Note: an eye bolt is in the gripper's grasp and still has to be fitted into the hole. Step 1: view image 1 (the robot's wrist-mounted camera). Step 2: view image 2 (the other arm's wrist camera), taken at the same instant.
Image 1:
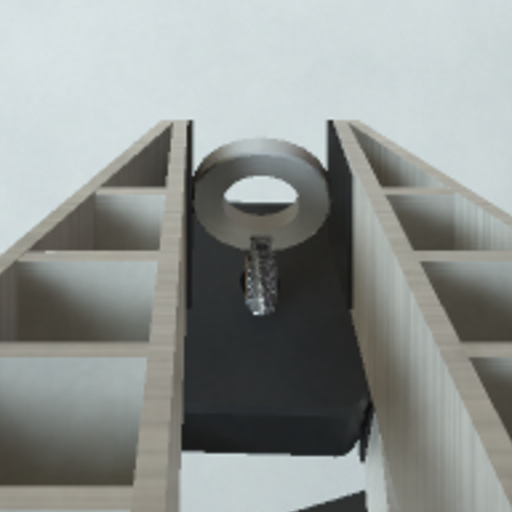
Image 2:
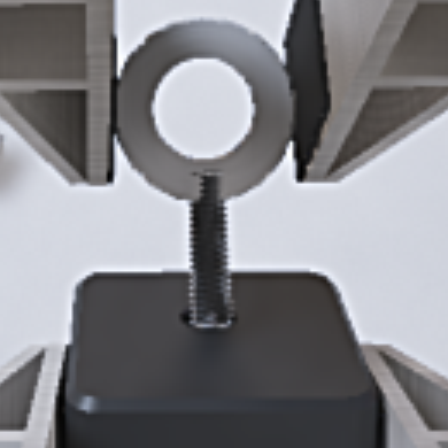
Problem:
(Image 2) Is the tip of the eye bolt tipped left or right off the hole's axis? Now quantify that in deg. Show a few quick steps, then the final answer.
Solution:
Tip at x=211, y=324
20 mm back along its center line: x=203, y=111
If it were straight, that would be at x=213, y=120
The difference has a component of 10.1 px left
At about 10.56 px/mm, that's 10.1 / 10.56 = 1.0 mm
Its tail end leans asin(1.0 / 20) = 3° that way, so its tip points right
Answer: right, 3 deg
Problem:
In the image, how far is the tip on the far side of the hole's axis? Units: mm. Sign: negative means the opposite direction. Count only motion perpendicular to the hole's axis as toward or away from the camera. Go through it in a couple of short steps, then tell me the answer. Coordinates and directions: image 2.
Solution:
Image 2: tip at x=211, y=324, hole at x=208, y=316
Image 1: tip at x=261, y=303, hole at x=259, y=280
Let g be the gap along the axis, d the offset away from image 2's camera, and s the offset to the right in image 2
s ≈ 0.3 mm
In image 2 it looks -0.7 mm out along the axis: 0.9 g + 0.43 d = -0.7
In image 1 it looks -2.8 mm out along the axis: 0.4 g + 0.92 d + 0.02 s = -2.8
Solving: g = 0.9 mm, d = -3.4 mm
Answer: -3.4
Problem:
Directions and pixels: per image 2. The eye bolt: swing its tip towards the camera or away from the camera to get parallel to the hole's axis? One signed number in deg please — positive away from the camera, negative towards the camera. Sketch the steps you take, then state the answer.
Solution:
If it were straight, the eye bolt would be seen about 64° from end-on
It's seen about 78° from end-on
Its tail end leans 78 - 64 = 14° away from the camera, so its tip points towards the camera
Answer: 14
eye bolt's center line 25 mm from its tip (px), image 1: x=261, y=169
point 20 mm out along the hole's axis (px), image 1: x=265, y=210
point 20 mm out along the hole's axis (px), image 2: x=210, y=118
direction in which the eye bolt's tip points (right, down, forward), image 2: [0.03, 0.99, -0.11]
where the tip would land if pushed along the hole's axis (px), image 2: x=211, y=332
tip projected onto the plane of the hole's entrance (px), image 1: x=261, y=305
